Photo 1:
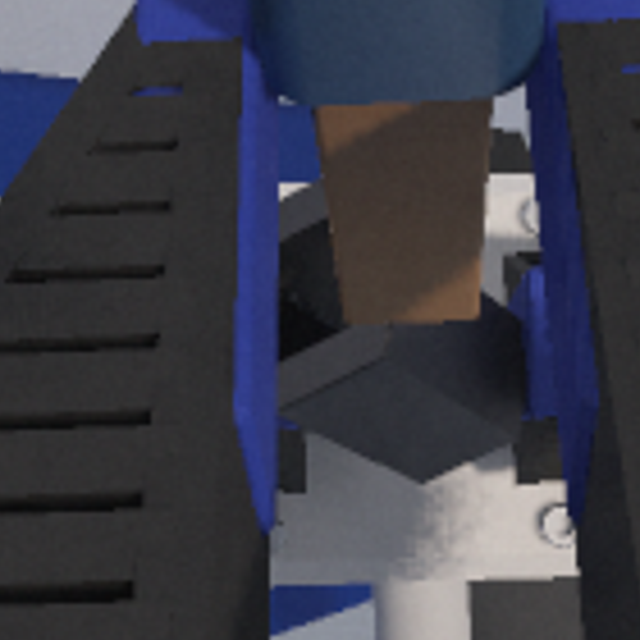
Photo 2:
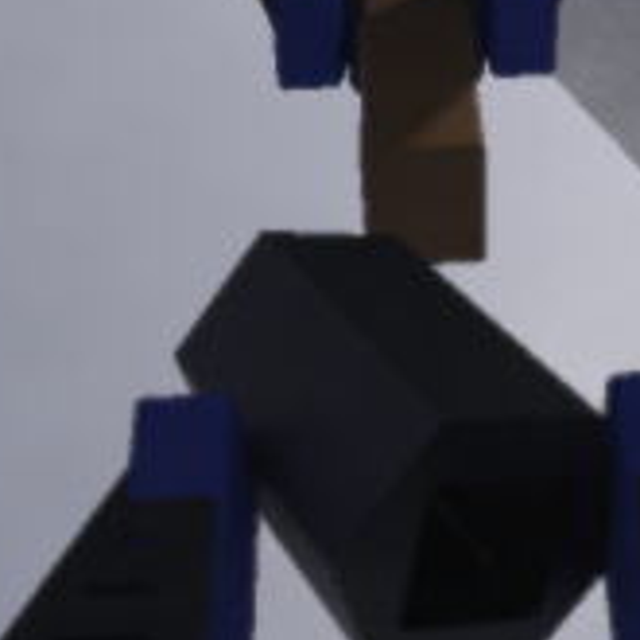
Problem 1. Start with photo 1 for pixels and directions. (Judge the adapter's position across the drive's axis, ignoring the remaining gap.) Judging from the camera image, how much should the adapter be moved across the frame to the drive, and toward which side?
8.4 mm toward the right

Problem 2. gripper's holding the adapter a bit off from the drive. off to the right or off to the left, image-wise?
to the left

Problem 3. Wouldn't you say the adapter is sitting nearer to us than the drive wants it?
No

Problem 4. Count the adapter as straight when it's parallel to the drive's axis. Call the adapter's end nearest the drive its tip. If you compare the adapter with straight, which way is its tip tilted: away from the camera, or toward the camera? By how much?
Away from the camera, 3.6 degrees

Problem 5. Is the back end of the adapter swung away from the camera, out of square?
No

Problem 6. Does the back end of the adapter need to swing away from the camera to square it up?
Yes

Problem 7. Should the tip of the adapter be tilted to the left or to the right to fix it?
The tip should be tilted to the right.

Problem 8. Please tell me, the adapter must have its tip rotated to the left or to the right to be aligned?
To the right.

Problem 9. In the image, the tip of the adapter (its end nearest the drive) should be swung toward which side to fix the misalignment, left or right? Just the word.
right
